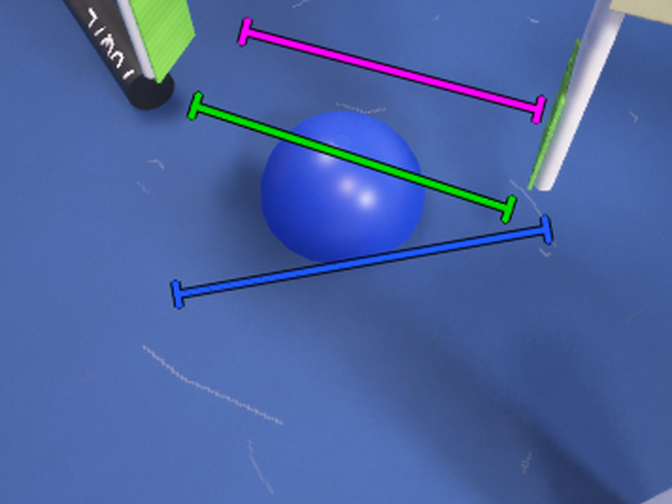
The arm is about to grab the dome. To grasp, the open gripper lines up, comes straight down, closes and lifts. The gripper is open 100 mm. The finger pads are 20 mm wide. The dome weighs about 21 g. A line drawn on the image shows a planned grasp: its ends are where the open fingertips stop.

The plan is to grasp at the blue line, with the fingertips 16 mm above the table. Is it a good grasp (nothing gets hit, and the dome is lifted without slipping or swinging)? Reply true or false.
false
